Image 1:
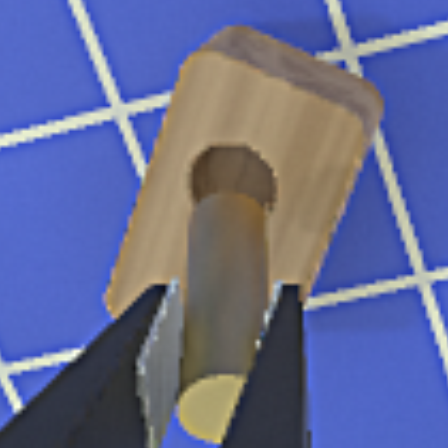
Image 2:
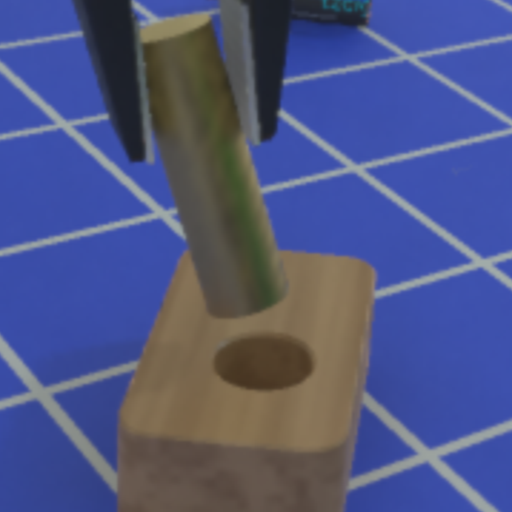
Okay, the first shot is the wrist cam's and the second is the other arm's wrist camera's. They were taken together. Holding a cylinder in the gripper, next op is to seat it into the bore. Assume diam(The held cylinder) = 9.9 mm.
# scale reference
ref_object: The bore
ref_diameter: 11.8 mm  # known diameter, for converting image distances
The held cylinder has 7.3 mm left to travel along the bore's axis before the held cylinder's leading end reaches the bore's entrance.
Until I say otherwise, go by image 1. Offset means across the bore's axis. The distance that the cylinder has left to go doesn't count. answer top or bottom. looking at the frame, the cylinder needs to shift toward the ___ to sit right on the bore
top

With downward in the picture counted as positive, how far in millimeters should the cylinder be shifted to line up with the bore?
-2.2 mm
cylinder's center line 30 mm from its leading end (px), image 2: [177, 61]

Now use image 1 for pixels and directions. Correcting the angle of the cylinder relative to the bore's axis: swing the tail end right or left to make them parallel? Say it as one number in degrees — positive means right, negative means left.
-15

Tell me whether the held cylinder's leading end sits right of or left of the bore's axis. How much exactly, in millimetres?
right, 1.5 mm

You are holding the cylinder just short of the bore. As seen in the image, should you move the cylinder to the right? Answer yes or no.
No

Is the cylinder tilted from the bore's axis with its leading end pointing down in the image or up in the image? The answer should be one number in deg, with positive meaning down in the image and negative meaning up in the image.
-13
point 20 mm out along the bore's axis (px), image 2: [270, 212]
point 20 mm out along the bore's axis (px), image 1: [183, 247]
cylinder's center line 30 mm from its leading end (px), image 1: [225, 384]
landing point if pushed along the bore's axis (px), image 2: [246, 351]
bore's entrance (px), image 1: [232, 186]
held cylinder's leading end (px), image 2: [248, 299]
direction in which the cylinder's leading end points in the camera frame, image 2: [0.22, 0.93, 0.30]
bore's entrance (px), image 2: [263, 360]
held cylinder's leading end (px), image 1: [228, 223]
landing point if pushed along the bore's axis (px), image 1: [244, 202]
